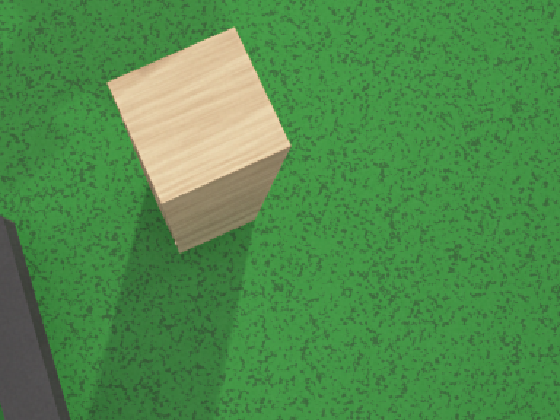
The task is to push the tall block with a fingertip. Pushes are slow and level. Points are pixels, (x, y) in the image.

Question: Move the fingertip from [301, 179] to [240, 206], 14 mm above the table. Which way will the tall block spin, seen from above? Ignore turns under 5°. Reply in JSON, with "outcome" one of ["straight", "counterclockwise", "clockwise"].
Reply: {"outcome": "clockwise"}
